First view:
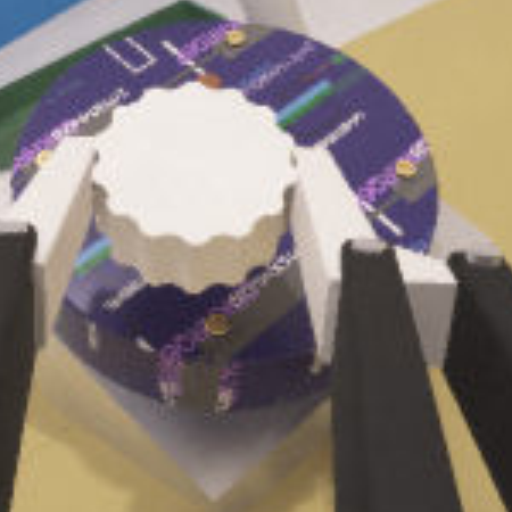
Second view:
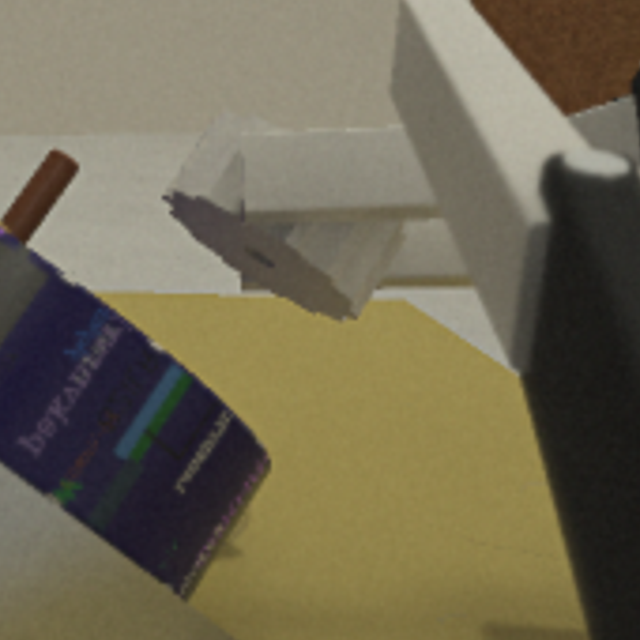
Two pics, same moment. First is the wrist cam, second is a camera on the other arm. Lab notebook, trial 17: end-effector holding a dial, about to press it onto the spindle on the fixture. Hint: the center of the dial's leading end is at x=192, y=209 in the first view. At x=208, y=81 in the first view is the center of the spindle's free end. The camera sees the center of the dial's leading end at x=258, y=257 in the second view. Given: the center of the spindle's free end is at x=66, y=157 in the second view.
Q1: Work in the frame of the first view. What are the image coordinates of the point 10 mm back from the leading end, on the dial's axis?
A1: x=193, y=175
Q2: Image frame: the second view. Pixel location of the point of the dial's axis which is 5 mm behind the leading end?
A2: x=275, y=230
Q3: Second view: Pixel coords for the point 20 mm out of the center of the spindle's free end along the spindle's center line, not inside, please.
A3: x=137, y=59
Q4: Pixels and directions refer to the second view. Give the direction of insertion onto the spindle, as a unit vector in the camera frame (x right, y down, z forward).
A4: [-0.56, 0.79, -0.26]
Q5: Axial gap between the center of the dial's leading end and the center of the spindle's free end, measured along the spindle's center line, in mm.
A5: 2.5 mm
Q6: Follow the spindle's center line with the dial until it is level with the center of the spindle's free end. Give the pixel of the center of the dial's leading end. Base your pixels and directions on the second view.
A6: x=249, y=270
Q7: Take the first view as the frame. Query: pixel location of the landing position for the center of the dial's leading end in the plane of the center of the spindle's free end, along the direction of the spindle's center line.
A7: x=192, y=217
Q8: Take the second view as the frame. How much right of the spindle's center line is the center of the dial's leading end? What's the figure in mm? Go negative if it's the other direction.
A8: +33.3
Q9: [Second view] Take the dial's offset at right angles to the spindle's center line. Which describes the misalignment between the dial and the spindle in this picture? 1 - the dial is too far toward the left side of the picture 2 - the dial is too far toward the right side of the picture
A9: 2
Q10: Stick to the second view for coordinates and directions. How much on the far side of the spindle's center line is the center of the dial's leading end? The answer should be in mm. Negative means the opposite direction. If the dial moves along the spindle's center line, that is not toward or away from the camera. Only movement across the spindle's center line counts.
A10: -8.2
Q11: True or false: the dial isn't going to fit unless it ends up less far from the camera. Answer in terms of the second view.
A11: False
